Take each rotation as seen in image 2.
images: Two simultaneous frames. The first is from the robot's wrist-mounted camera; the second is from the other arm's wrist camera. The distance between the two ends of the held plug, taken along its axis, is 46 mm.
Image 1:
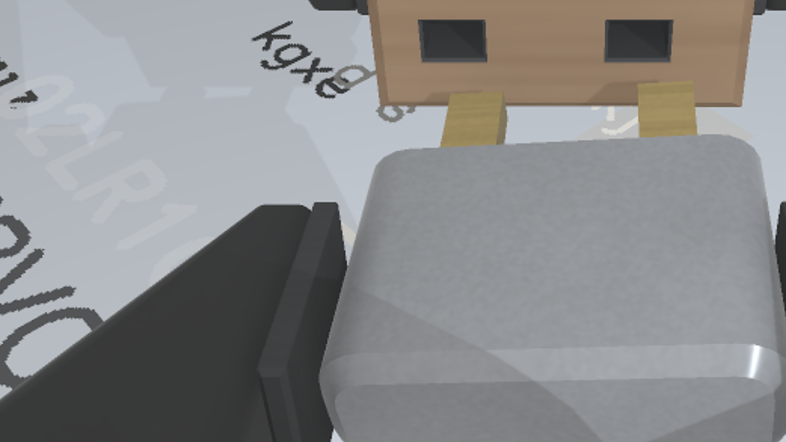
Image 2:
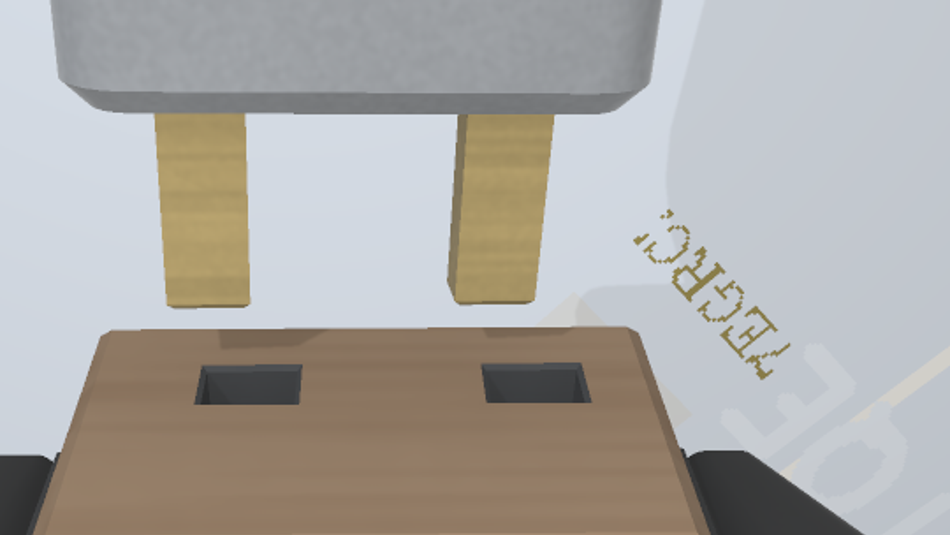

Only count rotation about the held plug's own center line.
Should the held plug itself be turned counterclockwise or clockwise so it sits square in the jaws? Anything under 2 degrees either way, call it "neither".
clockwise
